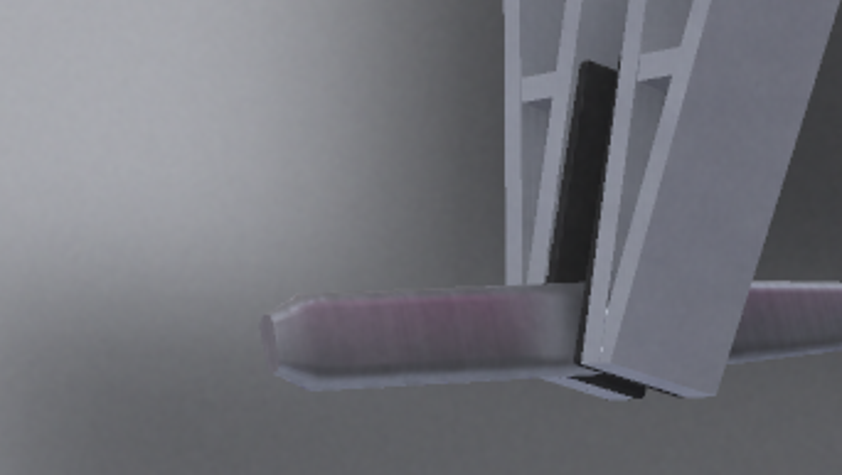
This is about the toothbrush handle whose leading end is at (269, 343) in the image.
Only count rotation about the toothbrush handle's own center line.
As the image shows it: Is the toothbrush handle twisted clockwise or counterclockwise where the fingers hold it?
Counterclockwise
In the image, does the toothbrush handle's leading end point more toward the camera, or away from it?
Toward
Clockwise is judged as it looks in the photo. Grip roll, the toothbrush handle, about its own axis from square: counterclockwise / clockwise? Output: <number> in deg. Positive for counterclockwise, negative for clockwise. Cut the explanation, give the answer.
11
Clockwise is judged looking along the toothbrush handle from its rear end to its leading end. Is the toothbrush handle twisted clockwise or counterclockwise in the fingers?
Clockwise
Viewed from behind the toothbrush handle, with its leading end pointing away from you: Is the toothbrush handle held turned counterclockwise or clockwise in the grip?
Clockwise
